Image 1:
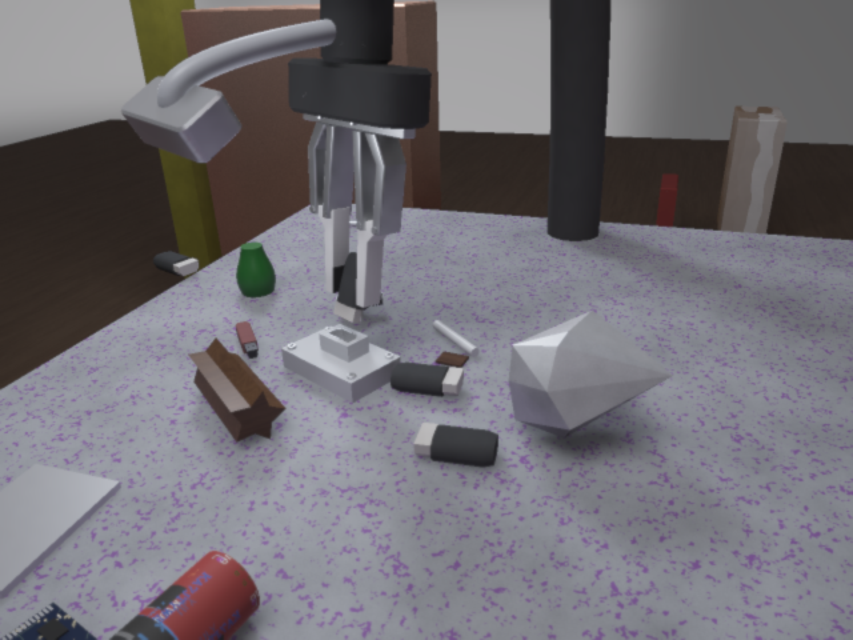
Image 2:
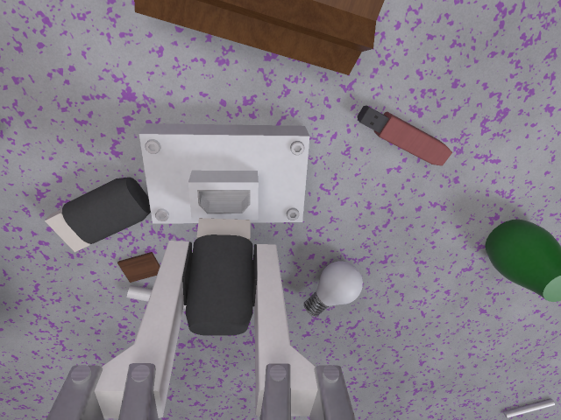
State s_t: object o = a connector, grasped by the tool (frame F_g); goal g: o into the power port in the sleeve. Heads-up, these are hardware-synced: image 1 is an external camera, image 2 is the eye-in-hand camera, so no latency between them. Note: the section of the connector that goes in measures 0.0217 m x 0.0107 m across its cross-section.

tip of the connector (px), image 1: [348, 318]
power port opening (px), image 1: [343, 334]
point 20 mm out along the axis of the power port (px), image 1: [341, 309]
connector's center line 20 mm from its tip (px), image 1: [354, 291]
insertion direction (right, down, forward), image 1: [0.03, 0.90, 0.43]
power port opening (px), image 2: [224, 201]
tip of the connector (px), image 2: [224, 225]
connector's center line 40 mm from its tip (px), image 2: [219, 313]
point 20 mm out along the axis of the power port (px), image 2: [222, 225]
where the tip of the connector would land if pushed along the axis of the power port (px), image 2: [225, 213]
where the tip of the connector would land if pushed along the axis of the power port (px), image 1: [349, 331]

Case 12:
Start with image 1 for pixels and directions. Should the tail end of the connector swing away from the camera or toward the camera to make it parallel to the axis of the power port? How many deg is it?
toward, 13°

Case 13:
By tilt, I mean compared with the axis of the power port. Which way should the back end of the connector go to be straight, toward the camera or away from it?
Toward the camera, by 13°.

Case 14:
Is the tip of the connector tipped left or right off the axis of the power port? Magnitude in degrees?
left, 18°

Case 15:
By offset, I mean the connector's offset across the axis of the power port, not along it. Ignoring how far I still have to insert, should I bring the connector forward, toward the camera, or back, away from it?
I should bring it forward.

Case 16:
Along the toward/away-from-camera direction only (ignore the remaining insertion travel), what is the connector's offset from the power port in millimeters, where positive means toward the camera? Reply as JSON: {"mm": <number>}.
{"mm": -4}

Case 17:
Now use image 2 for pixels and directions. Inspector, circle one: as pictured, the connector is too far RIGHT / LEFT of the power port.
Right
